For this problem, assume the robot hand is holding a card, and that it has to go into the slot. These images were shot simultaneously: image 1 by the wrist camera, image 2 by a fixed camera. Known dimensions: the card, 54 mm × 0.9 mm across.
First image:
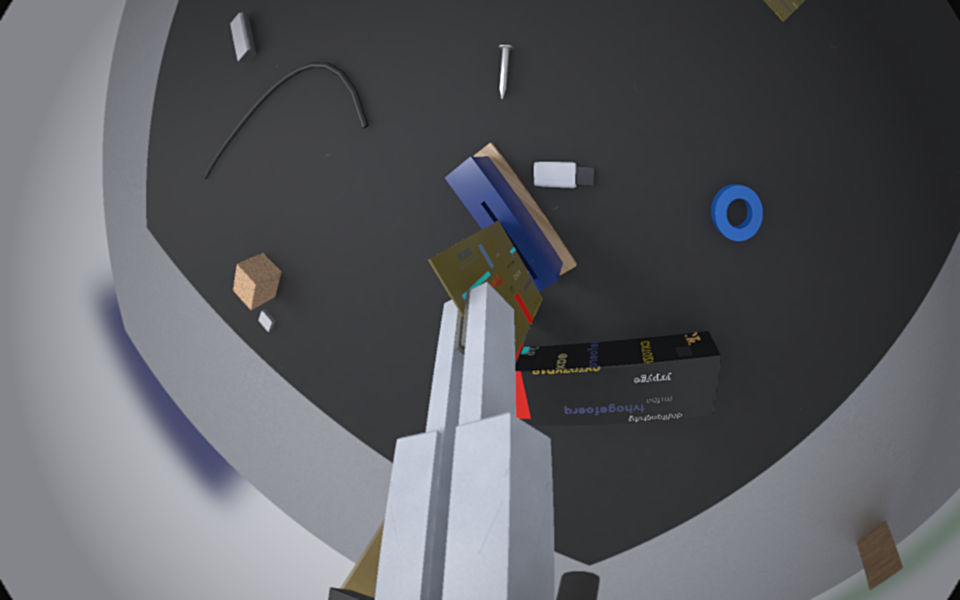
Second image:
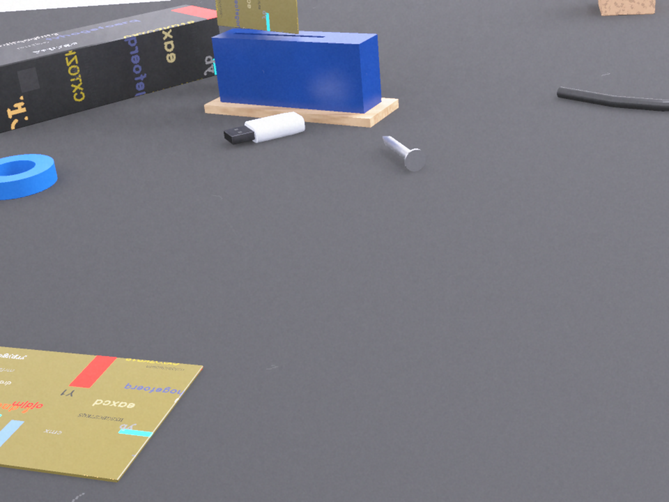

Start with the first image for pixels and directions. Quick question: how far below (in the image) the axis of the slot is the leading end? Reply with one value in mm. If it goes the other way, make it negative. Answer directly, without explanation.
11

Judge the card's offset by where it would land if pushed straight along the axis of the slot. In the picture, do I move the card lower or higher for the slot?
Move it higher in the picture.

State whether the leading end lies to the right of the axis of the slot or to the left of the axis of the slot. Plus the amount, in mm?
Right, 7 mm

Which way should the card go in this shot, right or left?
It should go left.

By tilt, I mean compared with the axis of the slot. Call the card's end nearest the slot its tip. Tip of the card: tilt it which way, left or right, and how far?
1.7° to the left

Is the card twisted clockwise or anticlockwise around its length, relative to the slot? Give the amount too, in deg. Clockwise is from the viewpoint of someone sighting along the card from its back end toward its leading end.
Clockwise, 4.9 deg

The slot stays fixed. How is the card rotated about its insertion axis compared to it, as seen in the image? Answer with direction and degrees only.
clockwise 4.9 degrees

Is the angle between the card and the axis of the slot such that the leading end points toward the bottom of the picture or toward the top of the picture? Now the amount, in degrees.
Down, 1.3 deg
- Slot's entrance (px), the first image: (510, 240)
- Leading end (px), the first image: (520, 260)
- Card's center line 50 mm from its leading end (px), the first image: (495, 289)
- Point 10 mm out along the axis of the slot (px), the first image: (505, 245)
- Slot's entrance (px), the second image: (277, 35)
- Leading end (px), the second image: (257, 29)
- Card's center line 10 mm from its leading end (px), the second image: (255, 10)
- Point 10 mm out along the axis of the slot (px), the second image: (275, 16)
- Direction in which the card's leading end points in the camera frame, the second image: [0.04, 0.90, 0.44]
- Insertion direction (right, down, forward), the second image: [0.08, 0.90, 0.43]
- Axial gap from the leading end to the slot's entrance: 2 mm
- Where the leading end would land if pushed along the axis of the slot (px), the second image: (257, 33)
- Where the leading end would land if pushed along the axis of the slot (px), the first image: (521, 259)
